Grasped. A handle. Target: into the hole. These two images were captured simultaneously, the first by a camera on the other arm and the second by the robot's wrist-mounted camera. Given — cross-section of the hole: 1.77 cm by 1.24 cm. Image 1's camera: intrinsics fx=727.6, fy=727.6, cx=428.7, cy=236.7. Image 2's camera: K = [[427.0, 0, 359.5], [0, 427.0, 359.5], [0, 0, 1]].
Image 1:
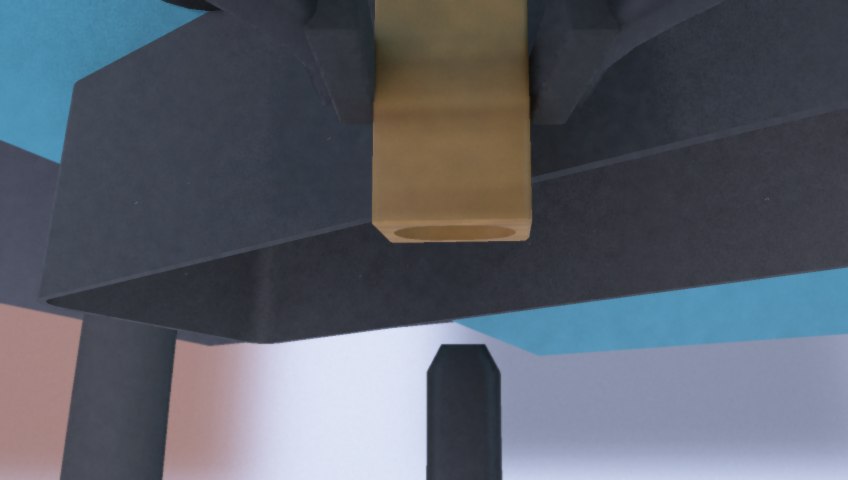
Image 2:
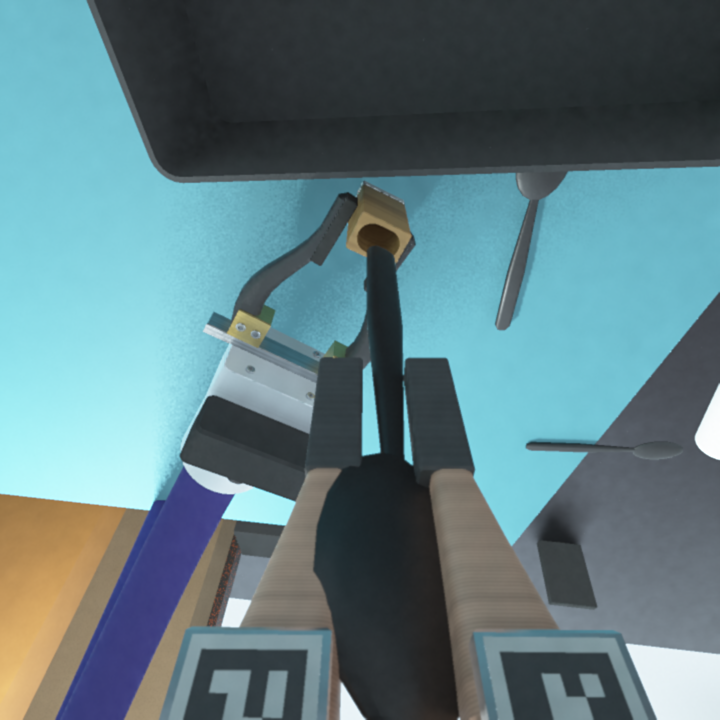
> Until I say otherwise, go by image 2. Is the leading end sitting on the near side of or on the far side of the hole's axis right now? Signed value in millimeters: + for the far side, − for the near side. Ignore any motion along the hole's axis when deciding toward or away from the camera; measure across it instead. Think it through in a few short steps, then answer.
Image 2: leading end at (380, 251), hole at (378, 241)
Image 1: leading end at (463, 344), hole at (454, 233)
Let g be the gap along the axis, d the offset away from image 2's camera, and s the offset to the right in image 2
s ≈ 0.5 mm
In image 2 it looks 3.6 mm out along the axis: 0.38 g + 0.92 d = 3.6
In image 1 it looks 16.1 mm out along the axis: 0.99 g - 0.14 d + 0.1 s = 16.1
Solving: g = 15.8 mm, d = -2.6 mm
Answer: -2.6

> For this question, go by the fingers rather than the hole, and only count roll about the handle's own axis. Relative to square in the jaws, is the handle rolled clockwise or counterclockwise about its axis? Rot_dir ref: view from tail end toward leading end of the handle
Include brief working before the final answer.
Across its leading end, its midline runs from (372, 247) to (388, 255)
Square in the fingers, that would run from (371, 251) to (389, 251)
So it's rolled about 26° clockwise
Answer: Clockwise

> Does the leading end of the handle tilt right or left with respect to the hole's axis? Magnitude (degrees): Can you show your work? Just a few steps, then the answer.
Leading end at (380, 251)
50 mm back along its center line: (384, 328)
If it were straight, that would be at (385, 328)
The difference has a component of 0.2 px left
At about 3.68 px/mm, that's 0.2 / 3.68 = 0.1 mm
Its tail end leans asin(0.1 / 50) = 0° that way
Answer: 0°
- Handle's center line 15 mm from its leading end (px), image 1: (463, 451)
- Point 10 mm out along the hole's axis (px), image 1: (455, 302)
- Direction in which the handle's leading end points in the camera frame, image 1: [0.00, -0.99, 0.16]
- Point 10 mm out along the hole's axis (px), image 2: (378, 252)
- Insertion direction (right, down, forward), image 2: [0.01, -0.62, 0.79]
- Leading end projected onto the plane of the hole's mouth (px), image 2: (379, 234)
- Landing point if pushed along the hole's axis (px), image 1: (462, 236)

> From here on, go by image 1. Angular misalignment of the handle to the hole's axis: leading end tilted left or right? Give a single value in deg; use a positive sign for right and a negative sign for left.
0
